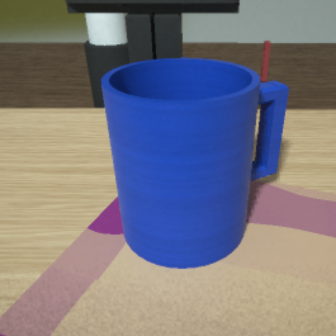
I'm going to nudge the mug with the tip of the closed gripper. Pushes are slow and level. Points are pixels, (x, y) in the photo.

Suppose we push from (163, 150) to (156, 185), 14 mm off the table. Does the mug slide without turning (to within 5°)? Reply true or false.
false
